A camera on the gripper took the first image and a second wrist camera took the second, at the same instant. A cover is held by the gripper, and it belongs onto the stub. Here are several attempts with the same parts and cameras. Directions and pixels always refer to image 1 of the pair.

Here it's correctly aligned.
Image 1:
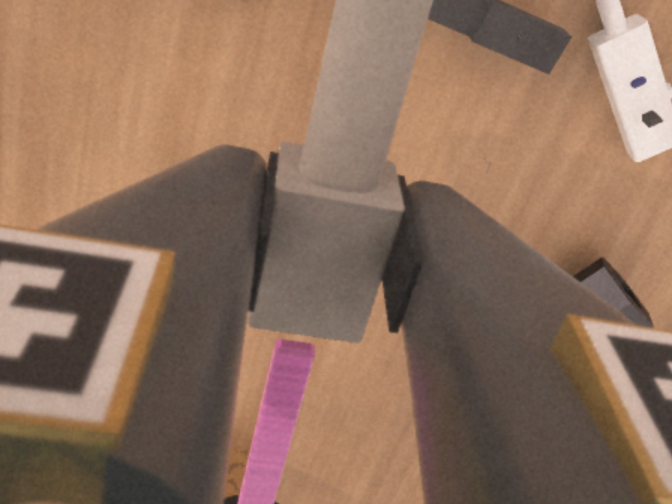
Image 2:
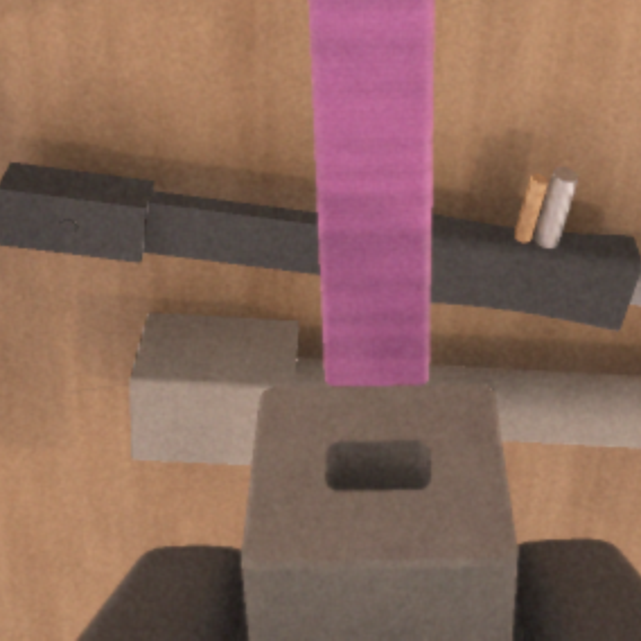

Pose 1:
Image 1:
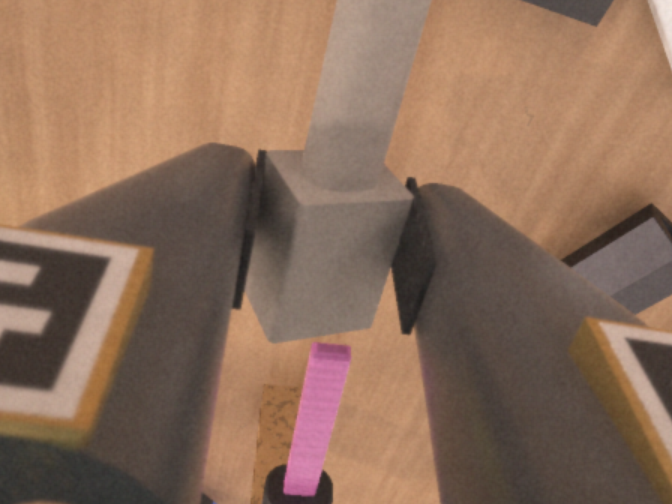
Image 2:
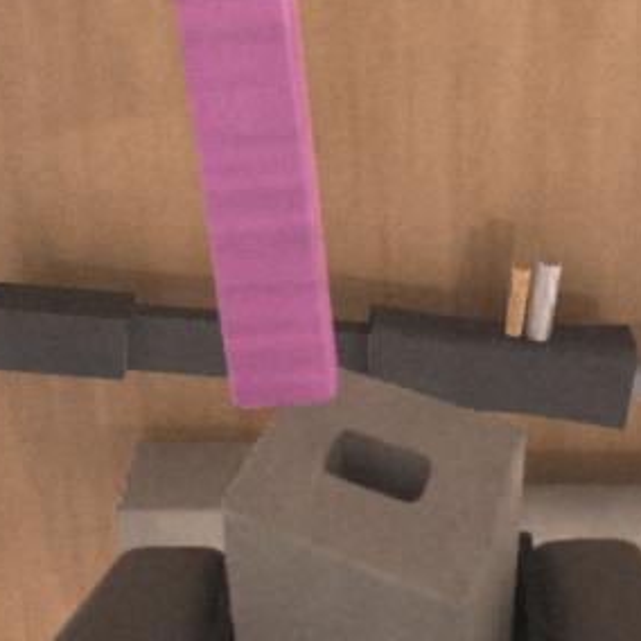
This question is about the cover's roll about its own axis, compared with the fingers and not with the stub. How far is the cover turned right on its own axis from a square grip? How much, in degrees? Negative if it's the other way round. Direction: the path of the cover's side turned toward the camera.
23
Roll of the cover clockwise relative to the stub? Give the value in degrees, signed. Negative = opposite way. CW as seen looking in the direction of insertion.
-23
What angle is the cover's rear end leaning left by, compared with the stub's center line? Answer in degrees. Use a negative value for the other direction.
-3
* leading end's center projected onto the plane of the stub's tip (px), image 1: [300, 336]
